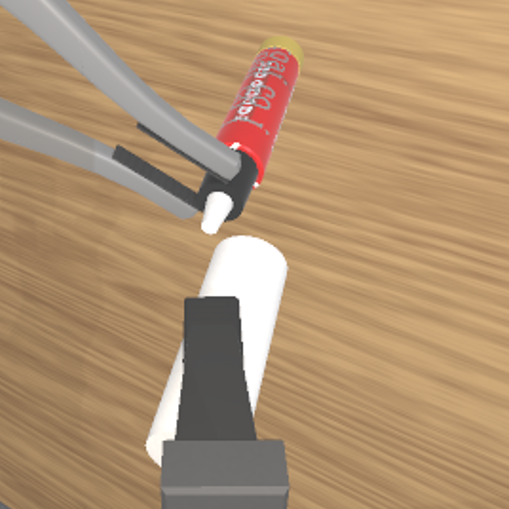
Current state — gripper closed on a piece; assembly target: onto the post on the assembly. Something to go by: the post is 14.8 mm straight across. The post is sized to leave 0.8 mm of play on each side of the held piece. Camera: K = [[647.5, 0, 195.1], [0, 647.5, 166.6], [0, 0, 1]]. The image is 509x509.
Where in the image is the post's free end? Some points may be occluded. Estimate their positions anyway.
(209, 227)
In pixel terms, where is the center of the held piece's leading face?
(250, 262)
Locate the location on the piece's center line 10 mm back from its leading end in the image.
(241, 293)
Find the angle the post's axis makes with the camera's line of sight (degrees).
42°
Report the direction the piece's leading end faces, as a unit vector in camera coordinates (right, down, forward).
[0.28, -0.62, 0.74]
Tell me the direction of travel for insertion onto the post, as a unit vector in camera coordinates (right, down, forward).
[0.28, -0.55, 0.79]
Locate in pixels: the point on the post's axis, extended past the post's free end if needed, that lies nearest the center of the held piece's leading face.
(199, 251)
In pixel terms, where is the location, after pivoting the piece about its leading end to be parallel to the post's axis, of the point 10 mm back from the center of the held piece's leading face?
(241, 290)
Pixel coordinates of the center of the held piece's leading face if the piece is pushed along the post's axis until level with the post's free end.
(258, 237)
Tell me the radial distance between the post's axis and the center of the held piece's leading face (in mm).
13.1 mm
